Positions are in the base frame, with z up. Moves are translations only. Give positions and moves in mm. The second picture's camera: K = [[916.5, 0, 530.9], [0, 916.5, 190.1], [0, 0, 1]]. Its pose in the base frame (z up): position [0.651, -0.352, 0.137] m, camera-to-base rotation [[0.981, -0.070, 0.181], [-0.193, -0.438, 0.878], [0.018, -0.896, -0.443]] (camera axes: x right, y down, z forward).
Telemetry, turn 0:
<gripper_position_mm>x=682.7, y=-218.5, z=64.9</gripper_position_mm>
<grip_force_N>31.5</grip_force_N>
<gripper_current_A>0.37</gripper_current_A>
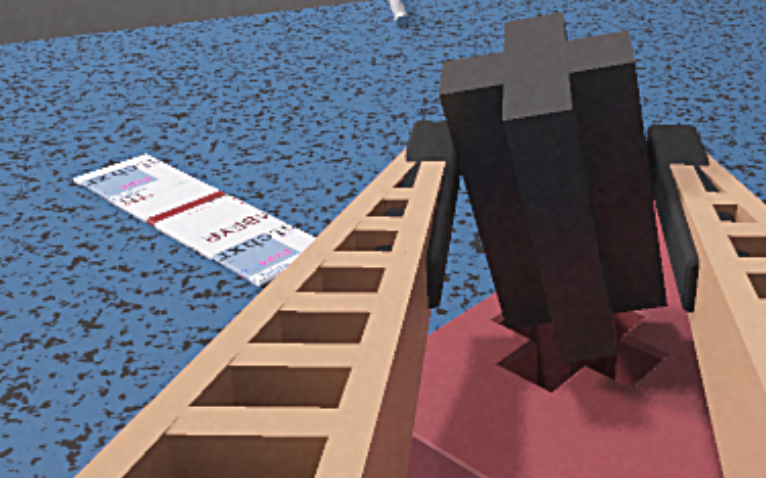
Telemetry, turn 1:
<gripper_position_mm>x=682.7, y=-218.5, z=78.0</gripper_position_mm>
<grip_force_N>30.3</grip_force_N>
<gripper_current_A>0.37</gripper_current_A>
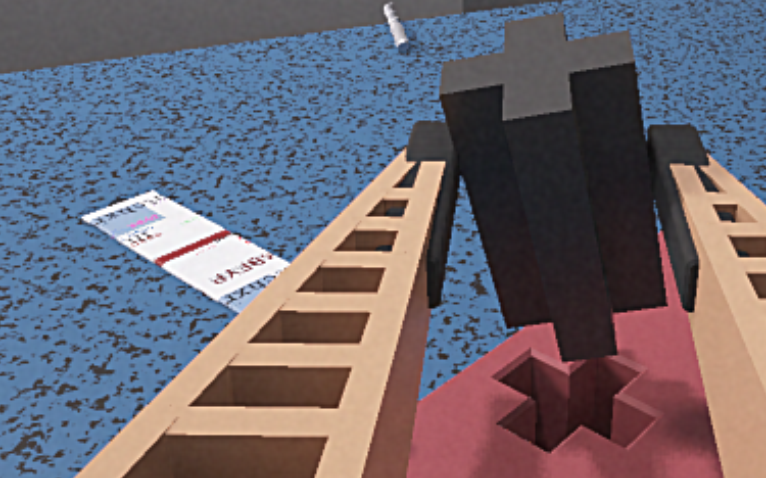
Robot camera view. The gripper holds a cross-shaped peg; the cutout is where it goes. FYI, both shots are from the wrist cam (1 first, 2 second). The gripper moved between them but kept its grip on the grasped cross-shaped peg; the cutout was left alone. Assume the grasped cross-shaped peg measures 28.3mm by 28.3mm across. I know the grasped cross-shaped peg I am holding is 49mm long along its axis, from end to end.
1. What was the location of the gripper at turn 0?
x=682.7, y=-218.5, z=64.9
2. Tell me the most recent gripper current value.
0.37 A
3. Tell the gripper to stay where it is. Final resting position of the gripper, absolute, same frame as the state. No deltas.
x=682.7, y=-218.5, z=78.0
